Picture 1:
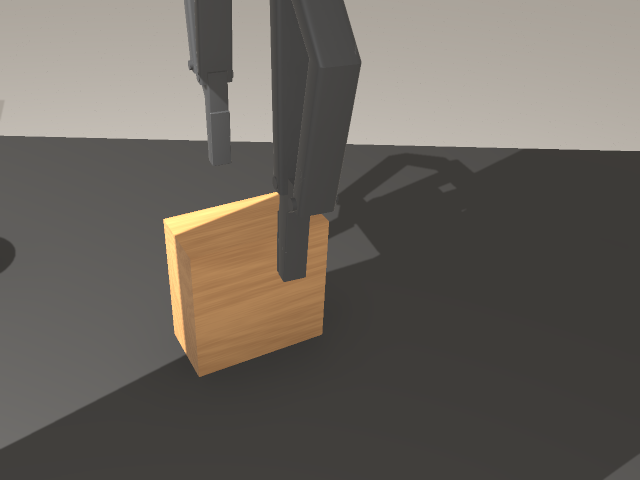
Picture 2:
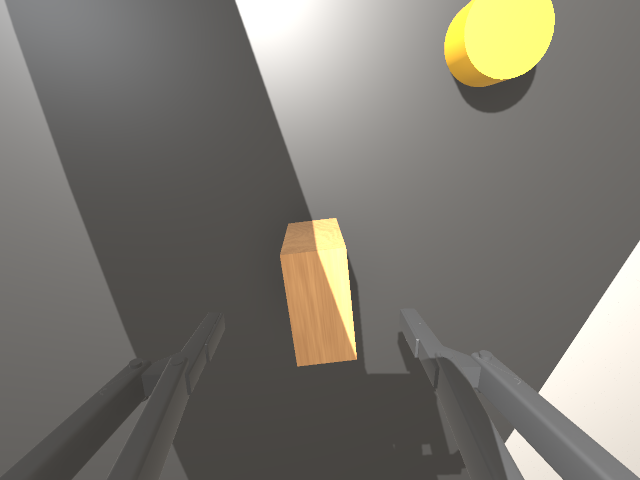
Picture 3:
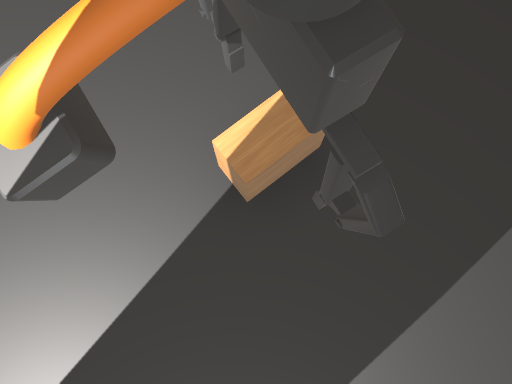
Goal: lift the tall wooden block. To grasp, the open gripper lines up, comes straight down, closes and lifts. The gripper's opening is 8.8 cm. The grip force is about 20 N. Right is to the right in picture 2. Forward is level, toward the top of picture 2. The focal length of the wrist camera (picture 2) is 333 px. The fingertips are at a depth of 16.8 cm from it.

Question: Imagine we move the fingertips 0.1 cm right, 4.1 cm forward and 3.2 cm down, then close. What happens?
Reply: The fingers miss it, and close on air.
